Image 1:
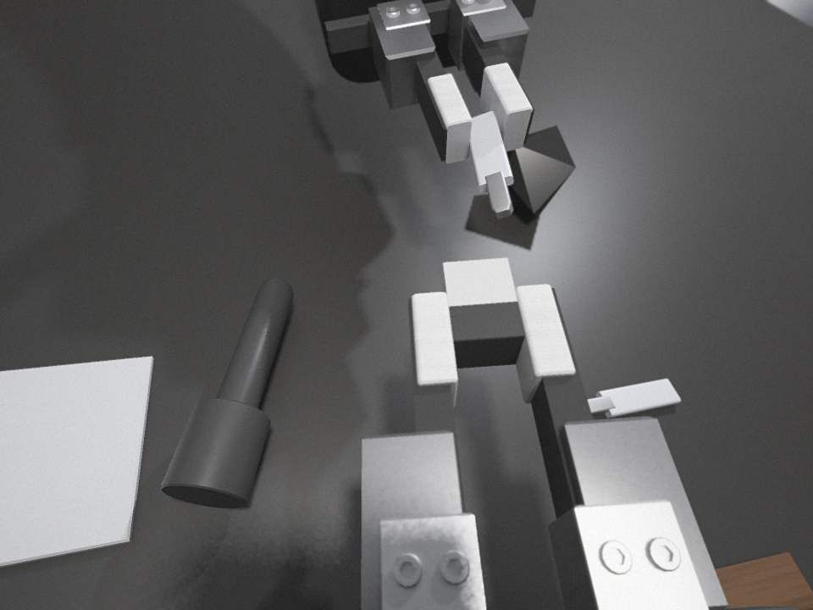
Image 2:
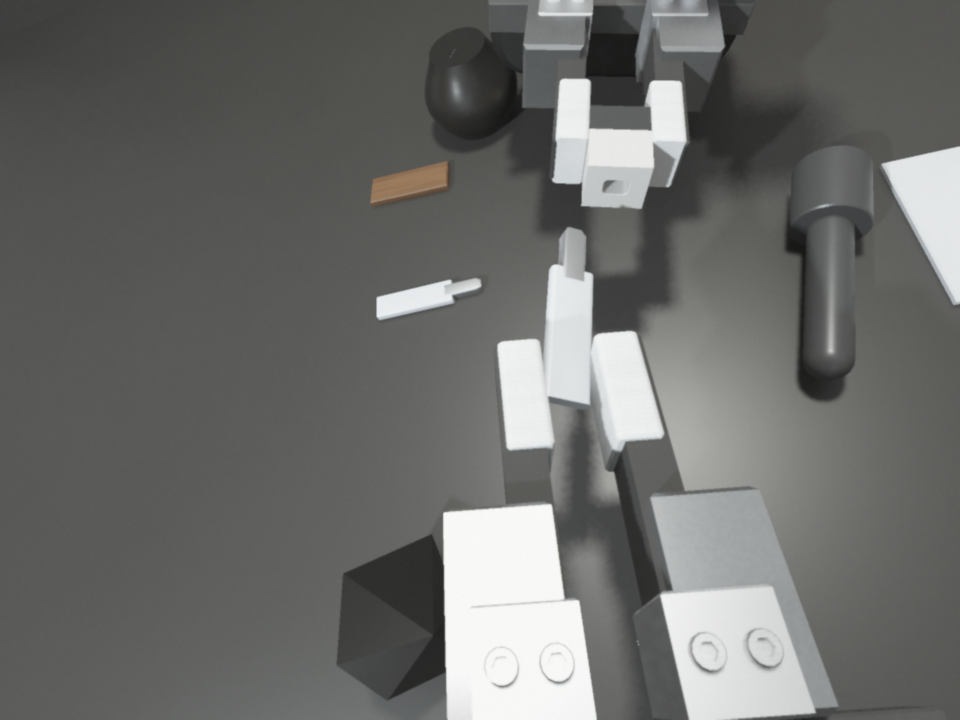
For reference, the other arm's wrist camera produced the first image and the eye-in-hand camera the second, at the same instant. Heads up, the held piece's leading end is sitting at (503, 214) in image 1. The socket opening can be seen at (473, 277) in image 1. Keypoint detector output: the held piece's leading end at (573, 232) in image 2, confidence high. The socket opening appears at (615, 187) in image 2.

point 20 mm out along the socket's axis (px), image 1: (464, 225)
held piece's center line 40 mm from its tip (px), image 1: (483, 132)
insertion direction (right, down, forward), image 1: [0.05, 0.83, -0.56]
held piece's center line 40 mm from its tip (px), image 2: (566, 371)
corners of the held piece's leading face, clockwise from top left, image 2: (567, 226), (582, 230), (578, 237), (563, 233)
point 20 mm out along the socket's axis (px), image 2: (615, 244)
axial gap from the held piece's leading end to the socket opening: 20 mm
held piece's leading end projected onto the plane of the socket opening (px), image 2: (575, 175)
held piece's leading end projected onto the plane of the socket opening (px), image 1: (516, 266)

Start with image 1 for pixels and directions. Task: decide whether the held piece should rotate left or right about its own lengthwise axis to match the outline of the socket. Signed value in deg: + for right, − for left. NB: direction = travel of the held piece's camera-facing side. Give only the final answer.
18

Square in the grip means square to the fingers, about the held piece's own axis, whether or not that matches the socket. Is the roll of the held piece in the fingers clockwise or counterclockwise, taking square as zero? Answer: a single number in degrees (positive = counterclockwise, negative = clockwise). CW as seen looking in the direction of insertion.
-17

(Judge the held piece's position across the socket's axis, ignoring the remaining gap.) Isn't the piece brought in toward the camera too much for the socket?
Yes

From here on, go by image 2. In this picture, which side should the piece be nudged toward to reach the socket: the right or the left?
It should be nudged toward the right.
